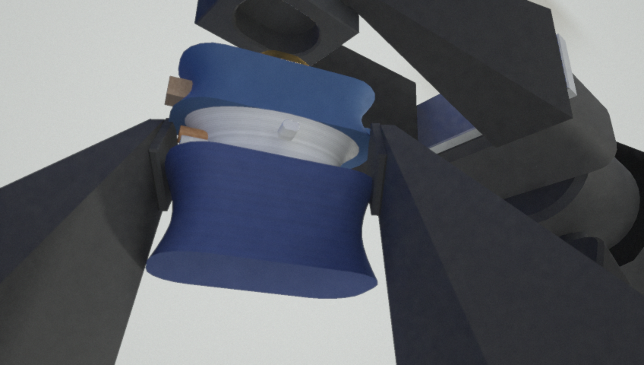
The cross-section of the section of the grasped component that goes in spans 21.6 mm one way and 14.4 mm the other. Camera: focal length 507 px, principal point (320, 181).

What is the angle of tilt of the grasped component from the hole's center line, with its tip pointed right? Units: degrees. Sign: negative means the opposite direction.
1
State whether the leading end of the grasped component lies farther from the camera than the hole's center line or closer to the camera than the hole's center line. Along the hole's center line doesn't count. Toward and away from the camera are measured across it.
closer
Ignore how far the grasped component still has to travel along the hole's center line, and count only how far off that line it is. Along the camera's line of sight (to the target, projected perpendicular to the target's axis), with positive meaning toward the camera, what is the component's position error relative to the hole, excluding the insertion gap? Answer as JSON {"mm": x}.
{"mm": 1.1}
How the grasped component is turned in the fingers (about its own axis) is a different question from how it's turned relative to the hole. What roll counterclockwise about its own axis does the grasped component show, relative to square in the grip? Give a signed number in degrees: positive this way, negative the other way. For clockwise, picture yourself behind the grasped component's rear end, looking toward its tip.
-19
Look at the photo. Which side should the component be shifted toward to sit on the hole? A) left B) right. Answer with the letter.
A
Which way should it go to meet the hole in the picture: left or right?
Left
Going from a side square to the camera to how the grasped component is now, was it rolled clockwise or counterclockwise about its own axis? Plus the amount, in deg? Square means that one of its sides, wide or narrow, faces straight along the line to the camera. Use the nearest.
14° clockwise
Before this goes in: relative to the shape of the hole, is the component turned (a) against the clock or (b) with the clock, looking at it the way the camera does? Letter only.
a
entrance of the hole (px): (277, 29)
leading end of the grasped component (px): (281, 62)
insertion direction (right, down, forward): [0.01, -0.91, 0.42]
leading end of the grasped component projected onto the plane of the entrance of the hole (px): (283, 27)
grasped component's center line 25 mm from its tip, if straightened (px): (276, 146)
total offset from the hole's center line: 1.9 mm
